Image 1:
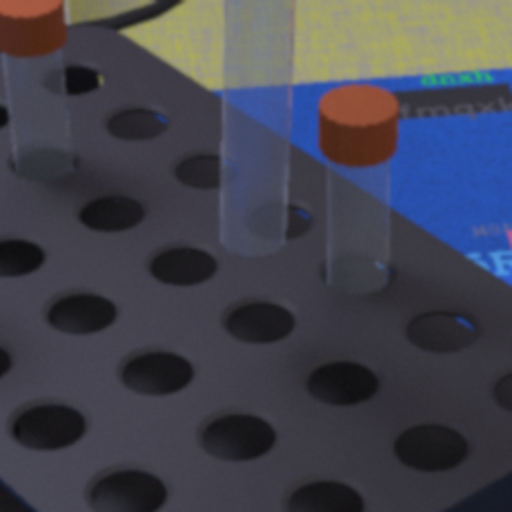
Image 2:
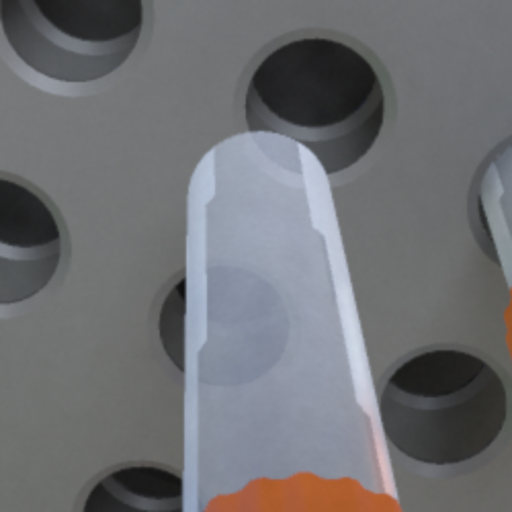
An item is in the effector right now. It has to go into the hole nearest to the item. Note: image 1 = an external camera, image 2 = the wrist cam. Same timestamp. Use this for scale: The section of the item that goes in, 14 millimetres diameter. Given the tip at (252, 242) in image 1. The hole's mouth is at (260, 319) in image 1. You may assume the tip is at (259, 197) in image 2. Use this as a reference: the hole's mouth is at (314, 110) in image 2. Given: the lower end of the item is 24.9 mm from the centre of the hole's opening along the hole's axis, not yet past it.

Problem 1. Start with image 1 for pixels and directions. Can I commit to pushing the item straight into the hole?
No. Swing the item's back end 3 deg left and 2 deg toward the camera, pivoting on its tip. Shift the item 1 mm right and 6 mm away from the camera. Then guide it straight in.
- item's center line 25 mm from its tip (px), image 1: (255, 140)
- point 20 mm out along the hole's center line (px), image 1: (258, 246)
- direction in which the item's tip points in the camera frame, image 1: [-0.05, 0.77, 0.64]
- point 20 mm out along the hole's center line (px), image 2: (315, 164)
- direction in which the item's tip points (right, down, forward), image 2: [-0.06, -0.47, 0.88]
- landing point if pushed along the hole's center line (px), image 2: (264, 126)
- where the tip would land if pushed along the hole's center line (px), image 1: (255, 334)
